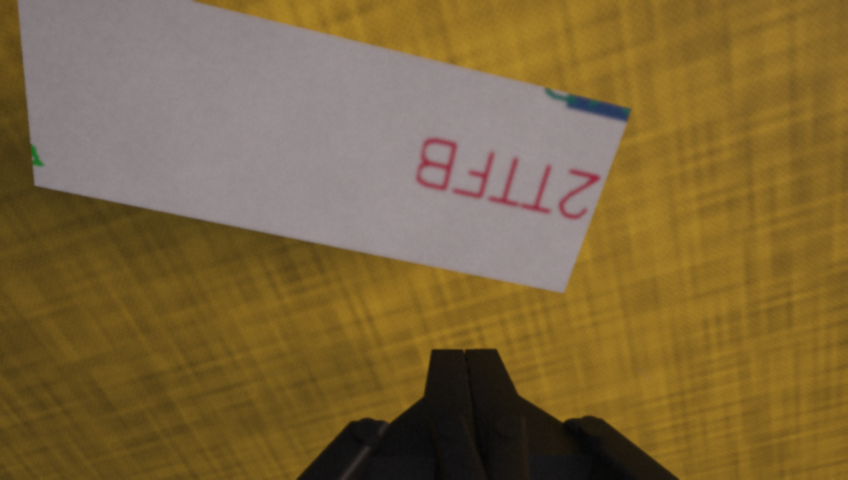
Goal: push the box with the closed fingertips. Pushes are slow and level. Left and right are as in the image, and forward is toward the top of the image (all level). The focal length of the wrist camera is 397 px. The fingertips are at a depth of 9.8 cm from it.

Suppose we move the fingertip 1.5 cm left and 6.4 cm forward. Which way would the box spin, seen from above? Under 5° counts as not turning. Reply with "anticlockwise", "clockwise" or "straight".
anticlockwise

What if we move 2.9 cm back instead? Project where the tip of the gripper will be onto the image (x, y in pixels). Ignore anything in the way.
(459, 468)
